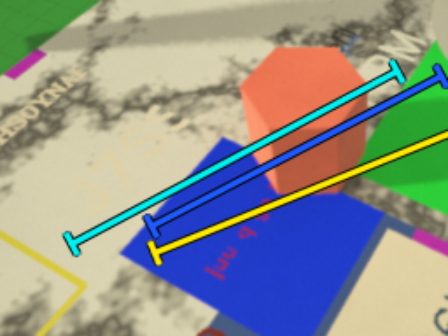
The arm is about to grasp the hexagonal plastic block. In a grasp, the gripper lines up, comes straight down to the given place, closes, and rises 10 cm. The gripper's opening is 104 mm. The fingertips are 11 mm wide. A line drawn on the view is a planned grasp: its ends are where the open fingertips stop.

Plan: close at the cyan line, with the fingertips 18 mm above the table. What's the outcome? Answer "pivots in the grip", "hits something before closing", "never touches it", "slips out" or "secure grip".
secure grip
